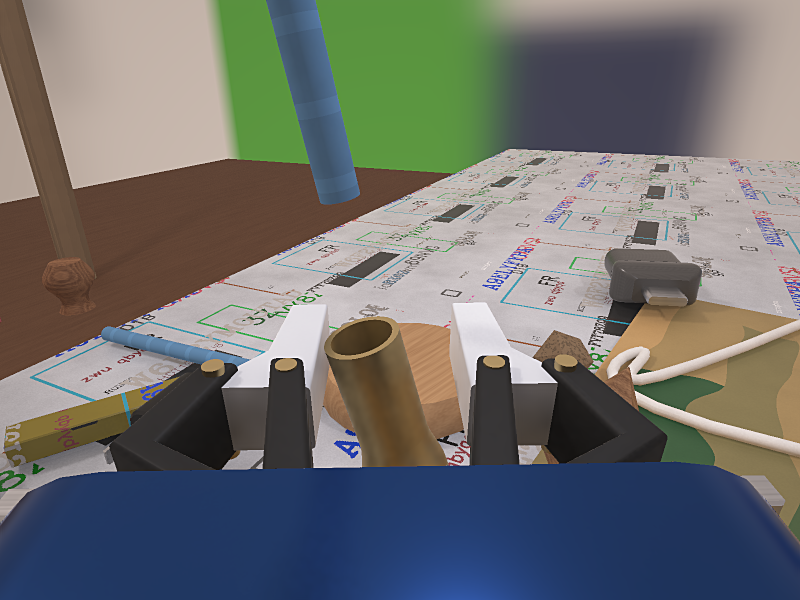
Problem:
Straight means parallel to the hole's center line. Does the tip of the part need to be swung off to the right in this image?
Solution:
Yes.

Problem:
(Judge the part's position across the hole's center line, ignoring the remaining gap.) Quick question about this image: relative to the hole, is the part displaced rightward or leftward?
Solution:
It's displaced rightward.

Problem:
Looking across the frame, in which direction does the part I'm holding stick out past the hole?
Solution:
To the right.

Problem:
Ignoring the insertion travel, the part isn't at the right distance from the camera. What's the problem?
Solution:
It's too far from the camera.

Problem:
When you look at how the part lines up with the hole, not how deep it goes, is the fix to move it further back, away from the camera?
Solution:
No
